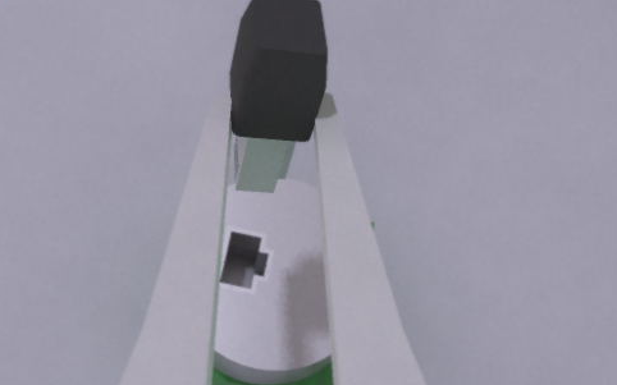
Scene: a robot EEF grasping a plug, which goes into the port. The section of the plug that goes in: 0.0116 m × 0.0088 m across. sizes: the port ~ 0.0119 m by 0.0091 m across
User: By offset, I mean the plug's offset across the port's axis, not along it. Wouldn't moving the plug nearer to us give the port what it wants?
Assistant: Yes
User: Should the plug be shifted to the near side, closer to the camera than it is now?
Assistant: Yes
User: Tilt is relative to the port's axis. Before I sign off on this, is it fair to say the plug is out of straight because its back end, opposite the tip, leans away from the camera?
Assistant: Yes
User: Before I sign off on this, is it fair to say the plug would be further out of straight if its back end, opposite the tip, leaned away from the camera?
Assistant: Yes
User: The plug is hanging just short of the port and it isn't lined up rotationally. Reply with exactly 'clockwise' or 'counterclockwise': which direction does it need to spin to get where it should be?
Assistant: clockwise
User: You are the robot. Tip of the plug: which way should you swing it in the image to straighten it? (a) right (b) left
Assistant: a
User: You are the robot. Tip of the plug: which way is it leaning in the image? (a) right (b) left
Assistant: b
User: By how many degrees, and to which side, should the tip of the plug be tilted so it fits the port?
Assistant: 2.1° to the right
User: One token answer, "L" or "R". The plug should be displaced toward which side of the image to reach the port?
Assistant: R
